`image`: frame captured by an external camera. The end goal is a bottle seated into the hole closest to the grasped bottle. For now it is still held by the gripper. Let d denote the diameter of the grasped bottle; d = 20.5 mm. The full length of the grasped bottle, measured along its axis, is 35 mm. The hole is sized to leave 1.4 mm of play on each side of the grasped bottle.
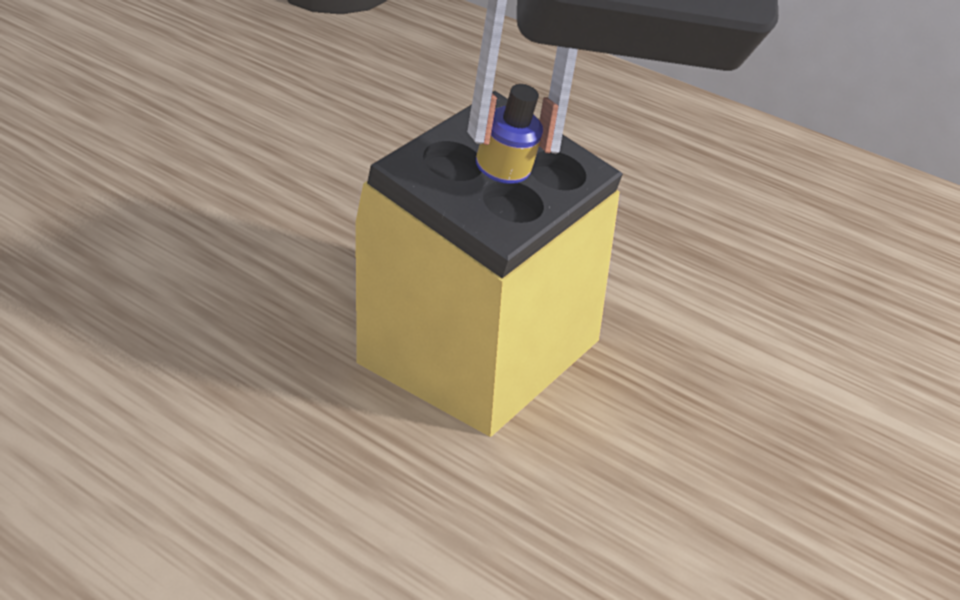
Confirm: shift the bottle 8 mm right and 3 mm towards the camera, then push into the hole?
Yes. It's already straight, so go ahead.
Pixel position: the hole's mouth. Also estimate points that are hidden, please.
(513, 201)
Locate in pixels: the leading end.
(502, 168)
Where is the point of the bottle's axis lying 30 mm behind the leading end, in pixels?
(521, 103)
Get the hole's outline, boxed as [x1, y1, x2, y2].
[482, 180, 543, 222]
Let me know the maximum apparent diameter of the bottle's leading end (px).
45 px
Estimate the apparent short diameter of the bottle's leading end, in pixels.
27 px
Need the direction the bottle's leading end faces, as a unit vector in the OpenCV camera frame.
[-0.21, 0.69, 0.69]
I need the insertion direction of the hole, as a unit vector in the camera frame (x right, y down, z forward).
[-0.21, 0.69, 0.69]
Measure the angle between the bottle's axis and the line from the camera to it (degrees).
53°
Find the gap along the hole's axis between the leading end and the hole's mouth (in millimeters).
10 mm
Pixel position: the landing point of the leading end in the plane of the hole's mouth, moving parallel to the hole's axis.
(495, 190)
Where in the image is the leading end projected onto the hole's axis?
(520, 179)
